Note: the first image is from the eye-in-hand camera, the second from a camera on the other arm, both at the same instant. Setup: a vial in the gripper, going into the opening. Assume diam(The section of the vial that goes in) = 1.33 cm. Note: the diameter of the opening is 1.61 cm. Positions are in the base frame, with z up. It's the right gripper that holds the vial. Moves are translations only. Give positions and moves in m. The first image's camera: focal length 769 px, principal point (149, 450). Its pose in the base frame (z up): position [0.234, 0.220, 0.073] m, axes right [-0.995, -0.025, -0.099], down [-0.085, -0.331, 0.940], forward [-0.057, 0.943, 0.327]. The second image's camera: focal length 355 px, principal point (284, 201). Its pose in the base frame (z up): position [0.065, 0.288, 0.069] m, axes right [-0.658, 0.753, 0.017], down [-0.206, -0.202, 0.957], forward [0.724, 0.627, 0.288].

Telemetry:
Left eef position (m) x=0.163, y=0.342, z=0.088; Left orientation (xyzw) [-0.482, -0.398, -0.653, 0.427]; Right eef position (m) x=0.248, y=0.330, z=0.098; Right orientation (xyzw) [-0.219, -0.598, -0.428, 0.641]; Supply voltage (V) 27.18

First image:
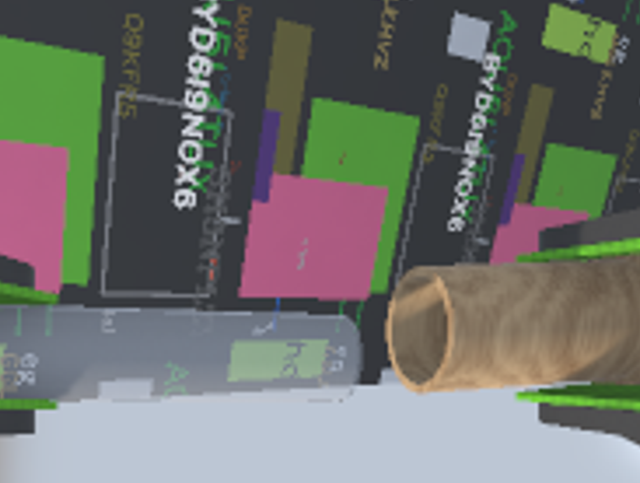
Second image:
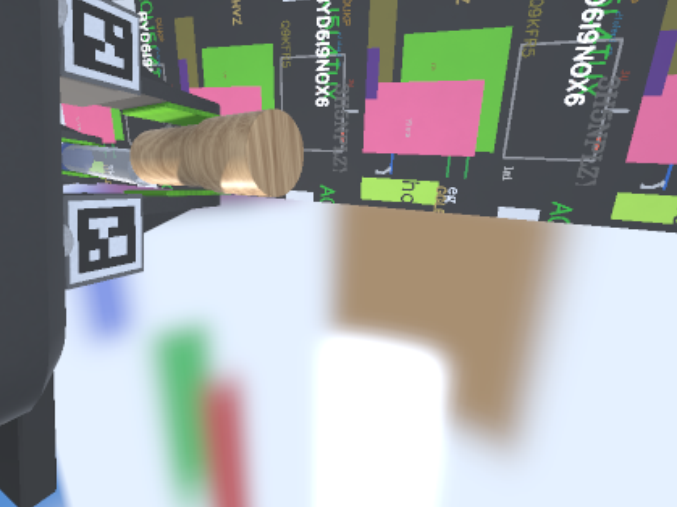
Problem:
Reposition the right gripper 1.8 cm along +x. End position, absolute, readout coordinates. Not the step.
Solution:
x=0.266, y=0.330, z=0.098
